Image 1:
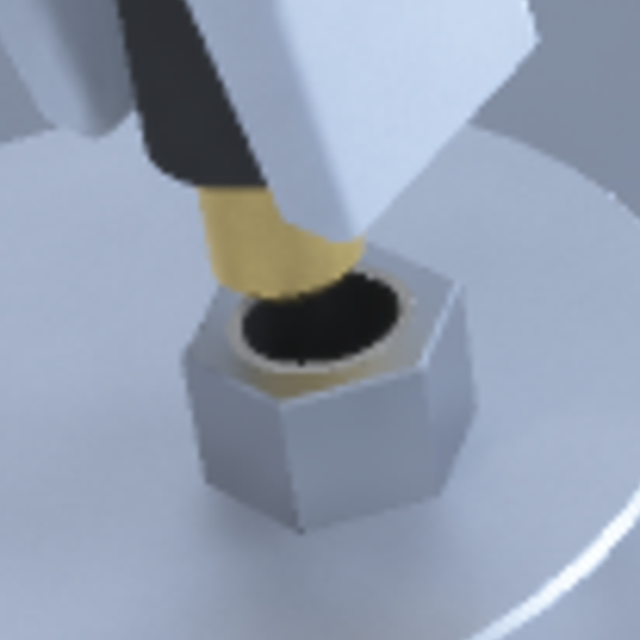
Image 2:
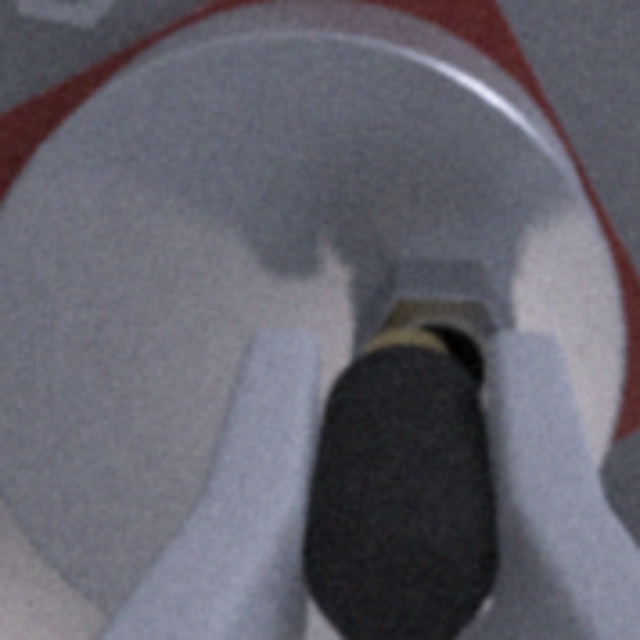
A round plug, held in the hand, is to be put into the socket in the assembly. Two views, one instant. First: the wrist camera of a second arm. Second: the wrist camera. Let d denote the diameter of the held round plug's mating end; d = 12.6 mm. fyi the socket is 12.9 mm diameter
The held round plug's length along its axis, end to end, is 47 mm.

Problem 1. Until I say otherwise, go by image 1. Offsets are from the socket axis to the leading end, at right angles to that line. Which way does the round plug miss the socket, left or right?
left

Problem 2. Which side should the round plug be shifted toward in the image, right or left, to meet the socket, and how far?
Right, 1.8 mm

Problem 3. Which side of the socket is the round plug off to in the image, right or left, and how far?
Left, 1.8 mm

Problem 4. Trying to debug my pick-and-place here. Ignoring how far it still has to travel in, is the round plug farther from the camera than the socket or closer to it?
Farther

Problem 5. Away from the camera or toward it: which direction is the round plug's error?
Away from the camera.

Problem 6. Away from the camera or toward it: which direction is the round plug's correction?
Toward the camera.
